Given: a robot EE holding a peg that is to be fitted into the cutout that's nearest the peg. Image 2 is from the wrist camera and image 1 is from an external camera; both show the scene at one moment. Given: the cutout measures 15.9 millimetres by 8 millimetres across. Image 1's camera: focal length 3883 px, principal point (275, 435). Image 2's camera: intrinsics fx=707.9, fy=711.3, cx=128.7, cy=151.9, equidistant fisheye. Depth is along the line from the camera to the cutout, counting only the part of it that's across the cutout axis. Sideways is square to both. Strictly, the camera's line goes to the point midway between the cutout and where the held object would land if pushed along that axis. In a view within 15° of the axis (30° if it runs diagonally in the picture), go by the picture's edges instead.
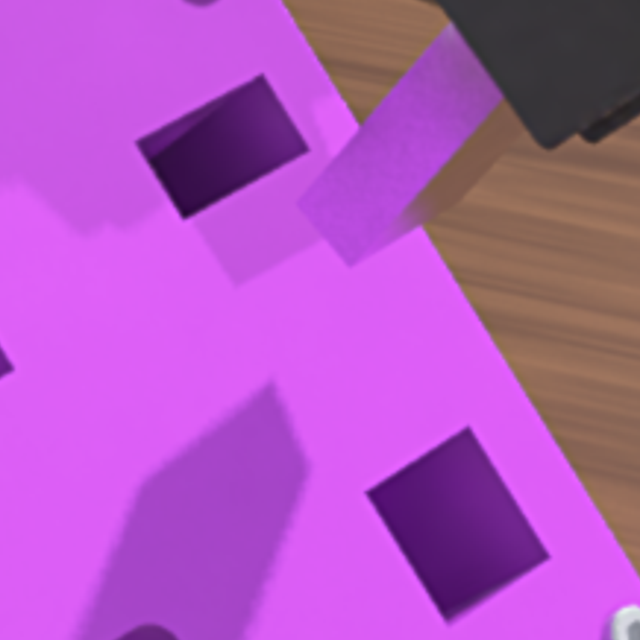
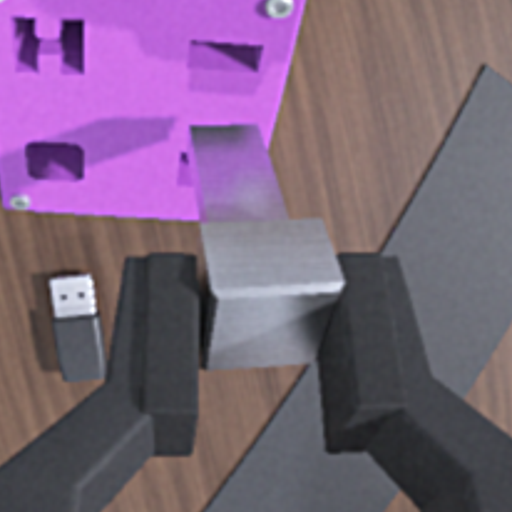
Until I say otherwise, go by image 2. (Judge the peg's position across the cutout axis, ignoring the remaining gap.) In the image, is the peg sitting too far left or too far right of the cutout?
Left
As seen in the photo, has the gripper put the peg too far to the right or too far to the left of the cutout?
It has put it too far to the left.
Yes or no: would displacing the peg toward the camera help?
Yes
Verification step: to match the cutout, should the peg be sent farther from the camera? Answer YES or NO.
NO
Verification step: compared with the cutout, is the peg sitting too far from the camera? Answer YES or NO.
YES
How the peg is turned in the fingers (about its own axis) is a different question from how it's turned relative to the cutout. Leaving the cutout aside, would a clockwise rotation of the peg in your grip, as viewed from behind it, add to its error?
Yes
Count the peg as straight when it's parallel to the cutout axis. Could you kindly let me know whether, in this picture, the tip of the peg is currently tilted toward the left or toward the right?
The tip is tilted toward the left.
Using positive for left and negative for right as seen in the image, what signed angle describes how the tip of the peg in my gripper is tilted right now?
7.0°
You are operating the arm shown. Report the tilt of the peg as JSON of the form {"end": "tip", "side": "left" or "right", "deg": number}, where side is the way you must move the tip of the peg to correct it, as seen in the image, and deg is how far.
{"end": "tip", "side": "right", "deg": 7.0}
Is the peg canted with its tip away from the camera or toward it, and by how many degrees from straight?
Tip away from the camera, 9.6°
